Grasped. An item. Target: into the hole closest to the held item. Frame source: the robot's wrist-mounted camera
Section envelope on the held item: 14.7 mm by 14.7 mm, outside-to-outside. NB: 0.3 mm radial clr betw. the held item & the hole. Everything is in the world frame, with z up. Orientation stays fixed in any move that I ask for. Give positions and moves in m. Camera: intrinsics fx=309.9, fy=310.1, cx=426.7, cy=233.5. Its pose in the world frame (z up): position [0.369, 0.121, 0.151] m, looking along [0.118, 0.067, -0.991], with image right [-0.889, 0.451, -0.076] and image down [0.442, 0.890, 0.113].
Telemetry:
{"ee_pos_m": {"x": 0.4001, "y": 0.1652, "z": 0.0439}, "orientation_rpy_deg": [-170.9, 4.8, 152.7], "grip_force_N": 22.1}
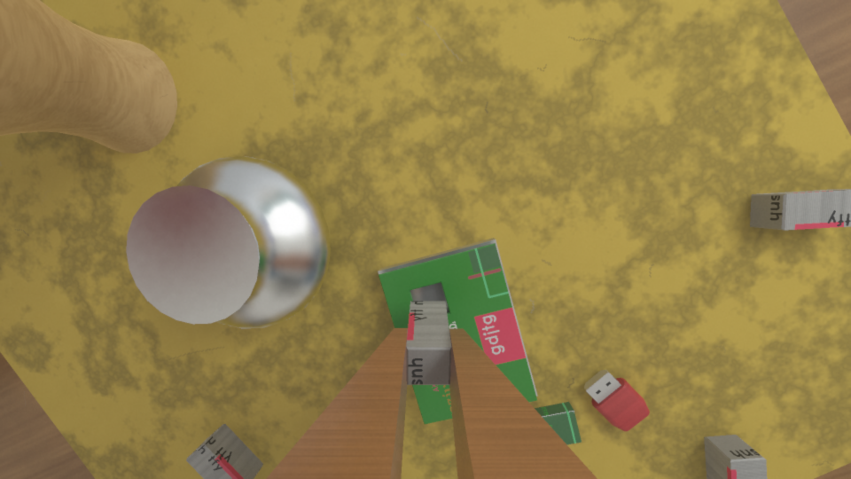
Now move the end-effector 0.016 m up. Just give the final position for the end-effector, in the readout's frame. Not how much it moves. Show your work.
Now at {"x": 0.4001, "y": 0.1652, "z": 0.0439}
Move by {"x": 0.0000, "y": 0.0000, "z": 0.0160}
x: 0.4001 + 0.0000 = 0.4001
y: 0.1652 + 0.0000 = 0.1652
z: 0.0439 + 0.0160 = 0.0599
Answer: {"x": 0.4001, "y": 0.1652, "z": 0.0599}
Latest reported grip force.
22.1 N
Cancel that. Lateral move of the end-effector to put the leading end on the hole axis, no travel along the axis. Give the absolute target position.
{"x": 0.3992, "y": 0.1633, "z": 0.0439}
